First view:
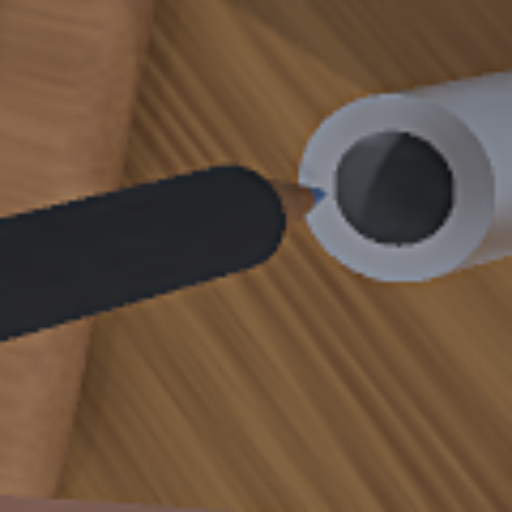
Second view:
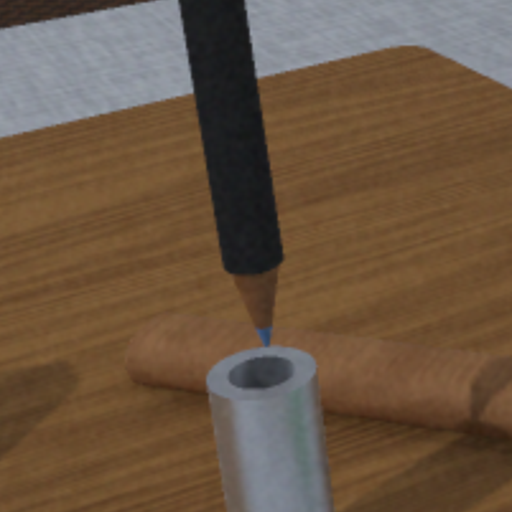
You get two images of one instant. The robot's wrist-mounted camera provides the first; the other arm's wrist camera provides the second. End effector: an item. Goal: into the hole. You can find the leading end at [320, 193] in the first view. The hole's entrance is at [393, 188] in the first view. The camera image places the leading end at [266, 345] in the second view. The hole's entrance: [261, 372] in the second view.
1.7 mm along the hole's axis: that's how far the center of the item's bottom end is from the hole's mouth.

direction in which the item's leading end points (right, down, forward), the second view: [0.08, 0.92, 0.38]
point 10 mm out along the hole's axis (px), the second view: [253, 311]
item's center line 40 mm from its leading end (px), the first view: [37, 269]
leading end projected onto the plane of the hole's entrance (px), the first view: [331, 191]

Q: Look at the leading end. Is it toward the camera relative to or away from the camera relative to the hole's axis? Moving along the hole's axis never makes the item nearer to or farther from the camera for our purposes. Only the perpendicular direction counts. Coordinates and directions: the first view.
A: away
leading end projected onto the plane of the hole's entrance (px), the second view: [268, 355]

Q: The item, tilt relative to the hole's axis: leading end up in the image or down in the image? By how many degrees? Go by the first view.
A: up, 1 deg

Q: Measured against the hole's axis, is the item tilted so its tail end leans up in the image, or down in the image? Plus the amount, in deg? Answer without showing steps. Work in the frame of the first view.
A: down, 1 deg
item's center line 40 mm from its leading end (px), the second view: [226, 91]

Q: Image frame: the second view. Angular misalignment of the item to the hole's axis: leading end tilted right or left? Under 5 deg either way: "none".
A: none
